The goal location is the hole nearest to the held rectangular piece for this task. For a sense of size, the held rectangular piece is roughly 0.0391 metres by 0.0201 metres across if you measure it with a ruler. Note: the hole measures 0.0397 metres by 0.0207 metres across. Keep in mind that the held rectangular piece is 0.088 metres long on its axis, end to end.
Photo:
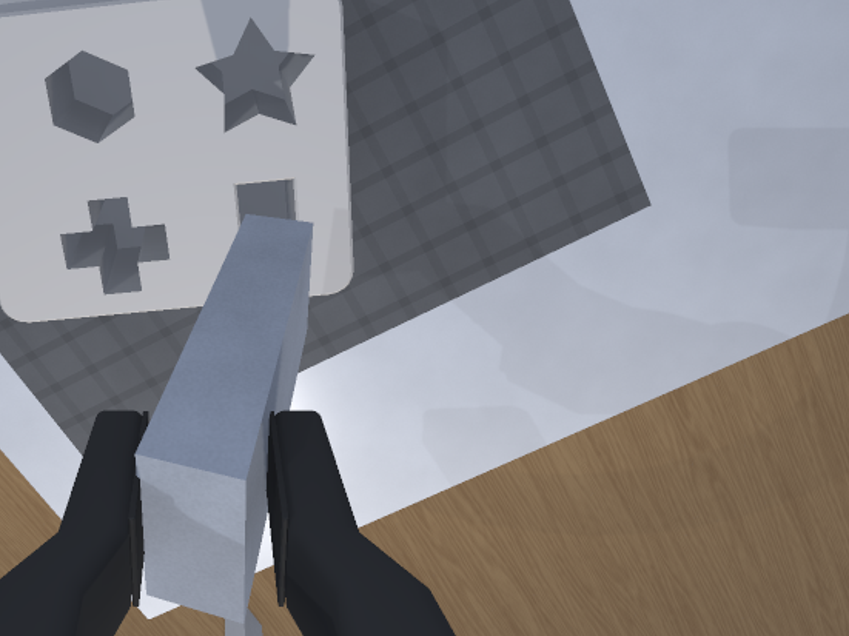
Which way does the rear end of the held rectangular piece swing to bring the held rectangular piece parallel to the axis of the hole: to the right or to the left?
right

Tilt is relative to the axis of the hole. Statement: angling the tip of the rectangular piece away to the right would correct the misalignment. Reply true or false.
false

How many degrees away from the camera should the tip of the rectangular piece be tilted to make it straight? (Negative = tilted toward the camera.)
2°

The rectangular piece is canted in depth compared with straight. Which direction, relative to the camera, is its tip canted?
Toward the camera

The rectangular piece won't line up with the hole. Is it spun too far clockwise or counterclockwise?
It's spun 6° too far clockwise.

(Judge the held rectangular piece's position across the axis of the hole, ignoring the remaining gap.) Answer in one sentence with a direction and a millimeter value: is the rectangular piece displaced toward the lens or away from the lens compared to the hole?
It is displaced 6.3 mm toward the lens.

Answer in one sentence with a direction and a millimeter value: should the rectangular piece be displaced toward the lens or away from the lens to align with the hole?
It should be displaced 6.3 mm away from the lens.

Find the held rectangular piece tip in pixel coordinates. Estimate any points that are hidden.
(277, 273)

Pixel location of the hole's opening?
(269, 232)

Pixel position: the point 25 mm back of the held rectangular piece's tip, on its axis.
(260, 325)

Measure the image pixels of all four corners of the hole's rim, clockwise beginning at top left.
(236, 185), (293, 179), (300, 276), (246, 281)

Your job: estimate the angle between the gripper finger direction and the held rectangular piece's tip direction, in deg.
17 degrees

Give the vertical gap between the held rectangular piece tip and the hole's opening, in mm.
41.5 mm

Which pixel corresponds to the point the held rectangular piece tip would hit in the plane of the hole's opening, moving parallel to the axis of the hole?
(265, 217)

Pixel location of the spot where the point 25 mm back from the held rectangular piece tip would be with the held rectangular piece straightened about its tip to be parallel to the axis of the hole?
(286, 320)
